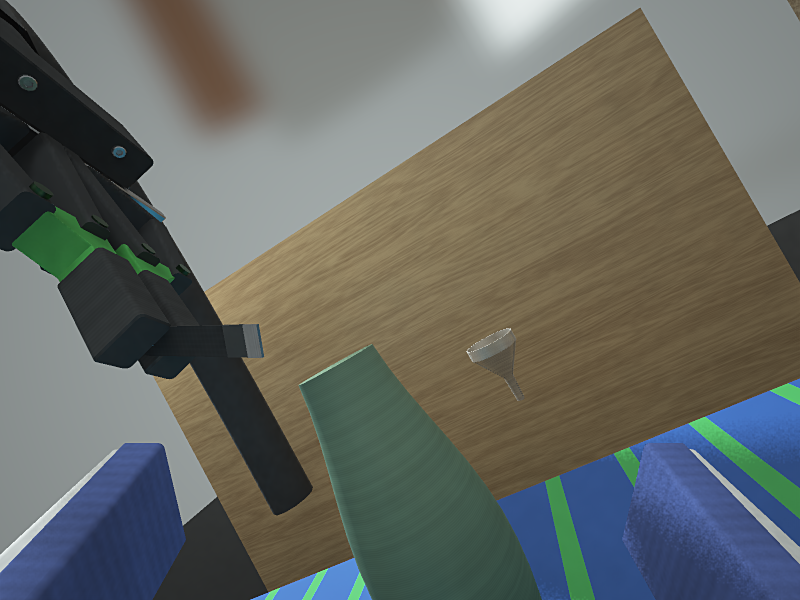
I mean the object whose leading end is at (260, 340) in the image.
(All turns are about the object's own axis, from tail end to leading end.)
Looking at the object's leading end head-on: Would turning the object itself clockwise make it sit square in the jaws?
yes
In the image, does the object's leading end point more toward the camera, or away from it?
toward
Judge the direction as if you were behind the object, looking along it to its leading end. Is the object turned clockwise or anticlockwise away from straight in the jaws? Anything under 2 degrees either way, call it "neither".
clockwise
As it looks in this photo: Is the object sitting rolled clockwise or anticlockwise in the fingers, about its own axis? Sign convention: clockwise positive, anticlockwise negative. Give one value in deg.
-31.5
